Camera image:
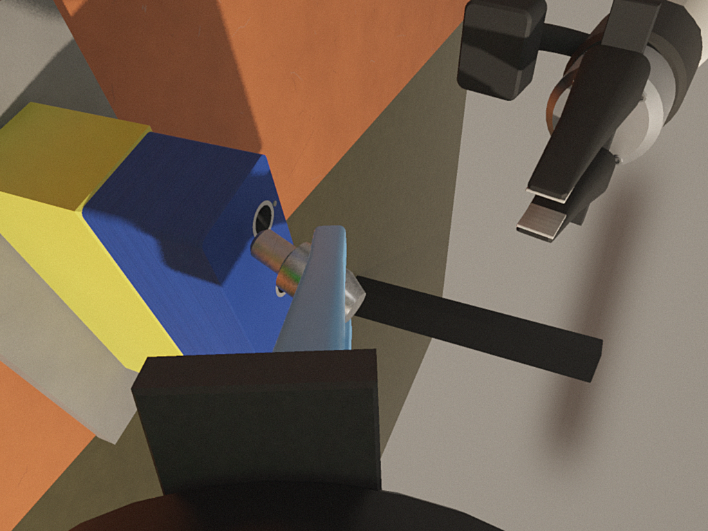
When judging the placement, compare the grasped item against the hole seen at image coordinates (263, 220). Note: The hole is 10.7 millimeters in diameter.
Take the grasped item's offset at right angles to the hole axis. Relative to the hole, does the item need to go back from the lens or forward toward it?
Back from the lens, 12 mm.

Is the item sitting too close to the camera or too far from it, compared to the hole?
Too close

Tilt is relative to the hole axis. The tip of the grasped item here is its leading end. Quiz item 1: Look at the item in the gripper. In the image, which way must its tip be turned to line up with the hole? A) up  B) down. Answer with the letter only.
B

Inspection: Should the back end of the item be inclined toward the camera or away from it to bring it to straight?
The back end should be inclined 4° toward the camera.

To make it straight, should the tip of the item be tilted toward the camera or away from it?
The tip should be tilted 4° away from the camera.
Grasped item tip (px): (257, 240)
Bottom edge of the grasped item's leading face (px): (251, 249)
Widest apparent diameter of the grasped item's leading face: 23 px
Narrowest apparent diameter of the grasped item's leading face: 8 px
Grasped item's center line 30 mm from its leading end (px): (335, 294)
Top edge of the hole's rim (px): (267, 205)
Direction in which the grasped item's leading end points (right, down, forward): [-0.81, -0.55, 0.21]
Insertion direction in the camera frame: [-0.92, -0.24, 0.30]
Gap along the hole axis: 6 mm
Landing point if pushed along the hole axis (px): (241, 236)
